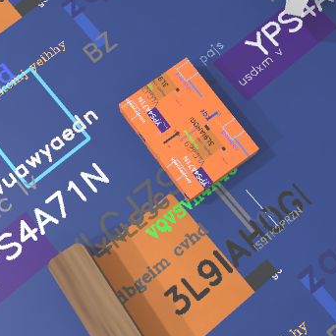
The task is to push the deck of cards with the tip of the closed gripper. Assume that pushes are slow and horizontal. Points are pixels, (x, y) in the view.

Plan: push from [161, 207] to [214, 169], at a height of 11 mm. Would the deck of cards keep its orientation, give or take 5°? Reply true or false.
false
